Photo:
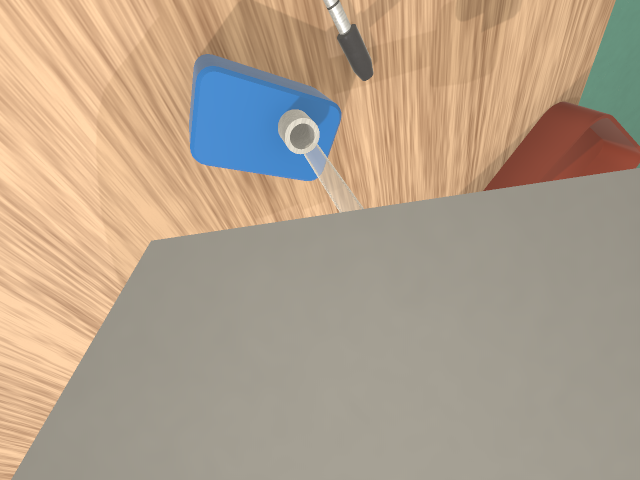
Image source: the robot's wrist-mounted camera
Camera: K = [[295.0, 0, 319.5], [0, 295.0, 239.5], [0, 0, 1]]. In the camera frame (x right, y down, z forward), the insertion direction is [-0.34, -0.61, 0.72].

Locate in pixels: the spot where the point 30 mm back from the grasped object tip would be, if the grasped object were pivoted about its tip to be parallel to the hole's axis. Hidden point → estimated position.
(339, 185)
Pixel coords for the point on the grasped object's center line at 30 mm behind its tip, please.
(339, 192)
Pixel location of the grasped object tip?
(311, 151)
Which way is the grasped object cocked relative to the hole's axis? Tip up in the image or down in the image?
up
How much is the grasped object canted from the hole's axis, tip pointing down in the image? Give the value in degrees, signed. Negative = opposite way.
-6
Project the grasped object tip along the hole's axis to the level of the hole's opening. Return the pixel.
(303, 140)
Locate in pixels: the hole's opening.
(302, 136)
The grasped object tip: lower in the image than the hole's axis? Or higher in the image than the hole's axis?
lower
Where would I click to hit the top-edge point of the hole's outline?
(301, 123)
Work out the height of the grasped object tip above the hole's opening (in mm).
11.8 mm
